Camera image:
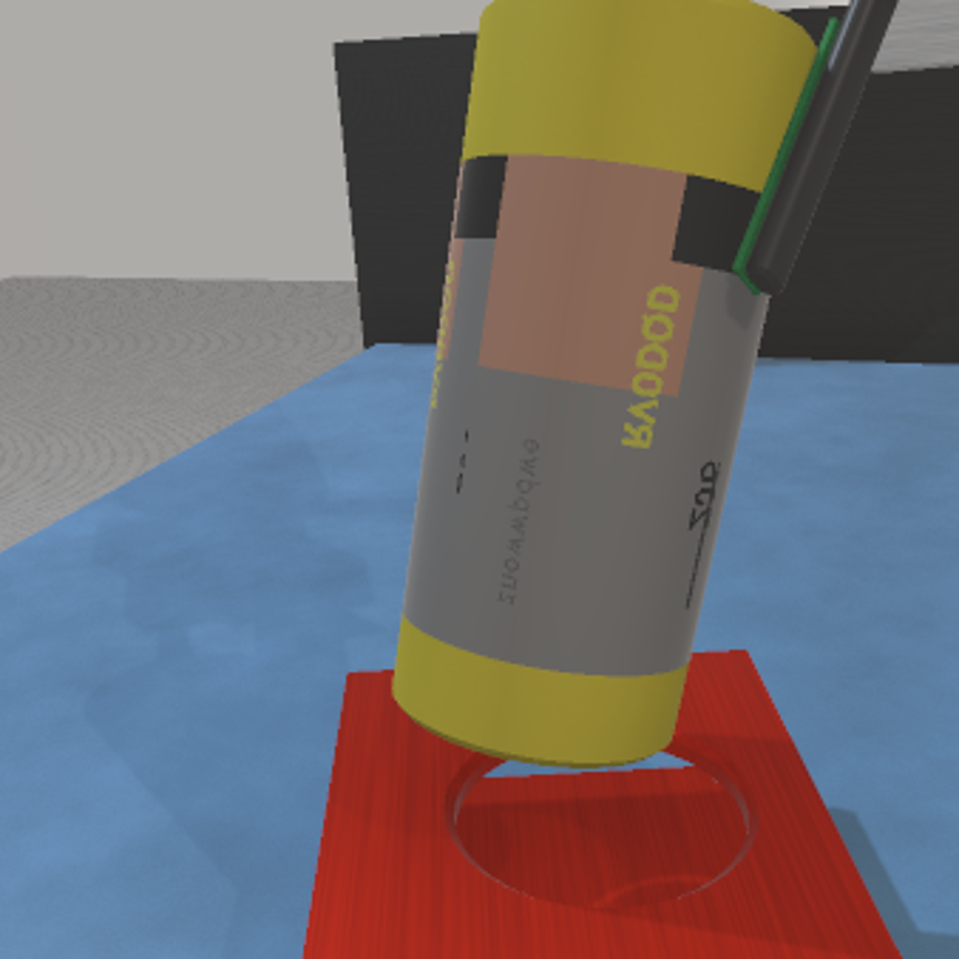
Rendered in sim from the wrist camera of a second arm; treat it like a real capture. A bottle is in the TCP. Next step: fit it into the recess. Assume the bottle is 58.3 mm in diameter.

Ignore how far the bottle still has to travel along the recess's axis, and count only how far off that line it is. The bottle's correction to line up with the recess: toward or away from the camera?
Toward

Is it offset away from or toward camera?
Away

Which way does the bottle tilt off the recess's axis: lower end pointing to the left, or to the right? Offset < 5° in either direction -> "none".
Left

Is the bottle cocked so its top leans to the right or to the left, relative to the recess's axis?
Right

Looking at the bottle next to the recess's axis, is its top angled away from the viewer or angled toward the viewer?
Away

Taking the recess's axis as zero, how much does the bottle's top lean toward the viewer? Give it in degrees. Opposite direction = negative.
-13

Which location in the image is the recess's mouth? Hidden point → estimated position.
(598, 800)

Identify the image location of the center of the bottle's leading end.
(530, 714)

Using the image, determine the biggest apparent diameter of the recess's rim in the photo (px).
294

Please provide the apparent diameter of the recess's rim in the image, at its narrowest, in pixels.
178

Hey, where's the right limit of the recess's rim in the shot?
(747, 800)

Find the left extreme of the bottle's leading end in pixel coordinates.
(402, 693)

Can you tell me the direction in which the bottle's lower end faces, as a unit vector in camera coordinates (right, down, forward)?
[-0.14, 0.94, 0.30]

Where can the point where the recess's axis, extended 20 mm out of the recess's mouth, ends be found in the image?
(599, 720)

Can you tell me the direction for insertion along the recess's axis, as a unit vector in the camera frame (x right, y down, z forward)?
[0.06, 0.86, 0.50]

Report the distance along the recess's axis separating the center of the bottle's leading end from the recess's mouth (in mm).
18.1

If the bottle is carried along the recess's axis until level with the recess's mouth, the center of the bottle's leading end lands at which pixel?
(532, 785)

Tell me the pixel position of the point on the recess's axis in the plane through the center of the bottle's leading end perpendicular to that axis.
(599, 728)
